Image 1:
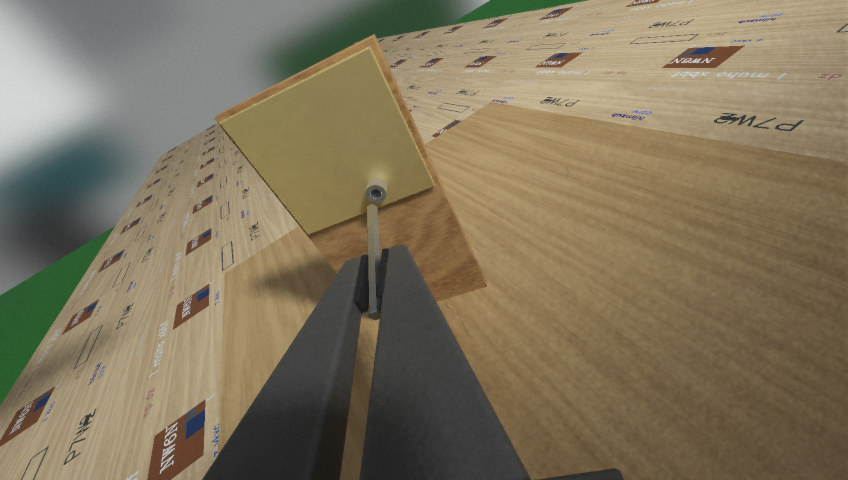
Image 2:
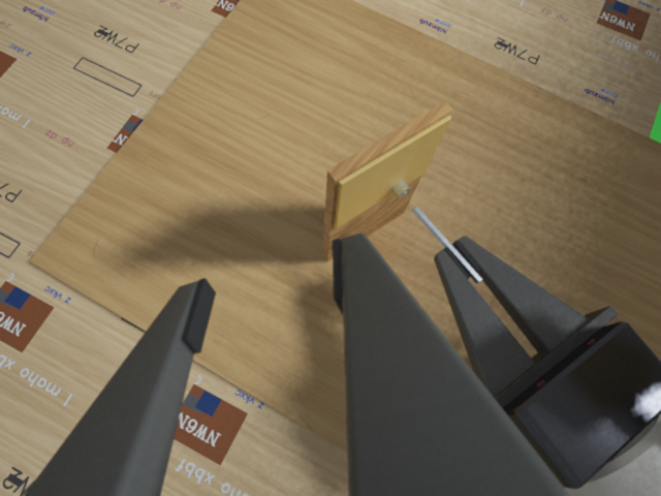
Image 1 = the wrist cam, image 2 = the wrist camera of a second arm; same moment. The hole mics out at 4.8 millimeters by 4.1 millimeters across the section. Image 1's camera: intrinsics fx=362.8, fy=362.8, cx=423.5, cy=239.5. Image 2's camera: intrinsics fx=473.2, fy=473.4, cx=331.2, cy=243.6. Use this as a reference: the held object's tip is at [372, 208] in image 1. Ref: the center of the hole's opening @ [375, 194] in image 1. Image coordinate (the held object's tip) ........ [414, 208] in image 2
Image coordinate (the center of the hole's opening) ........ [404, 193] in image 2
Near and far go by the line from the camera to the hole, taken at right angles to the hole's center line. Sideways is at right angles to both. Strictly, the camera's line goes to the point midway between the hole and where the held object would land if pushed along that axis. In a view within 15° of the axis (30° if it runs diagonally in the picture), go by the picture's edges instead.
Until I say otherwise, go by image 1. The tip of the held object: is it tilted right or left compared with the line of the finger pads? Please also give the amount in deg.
left, 5.8 degrees
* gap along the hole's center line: 0.0104 m
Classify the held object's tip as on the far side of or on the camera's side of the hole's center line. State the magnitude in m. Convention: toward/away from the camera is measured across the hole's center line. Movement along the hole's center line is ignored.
far side, 0.0004 m
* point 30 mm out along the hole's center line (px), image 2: [436, 234]
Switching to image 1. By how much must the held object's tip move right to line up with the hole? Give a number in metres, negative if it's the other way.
0.0006
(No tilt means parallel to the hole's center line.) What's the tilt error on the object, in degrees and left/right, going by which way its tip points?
6.8° left
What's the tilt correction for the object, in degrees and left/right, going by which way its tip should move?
6.8° right
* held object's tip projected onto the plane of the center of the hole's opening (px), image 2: [403, 194]
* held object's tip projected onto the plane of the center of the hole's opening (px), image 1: [374, 194]
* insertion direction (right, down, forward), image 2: [-0.56, -0.79, 0.24]
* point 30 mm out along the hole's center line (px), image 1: [368, 238]
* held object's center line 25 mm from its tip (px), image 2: [444, 241]
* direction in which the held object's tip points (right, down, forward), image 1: [-0.13, -0.63, 0.77]
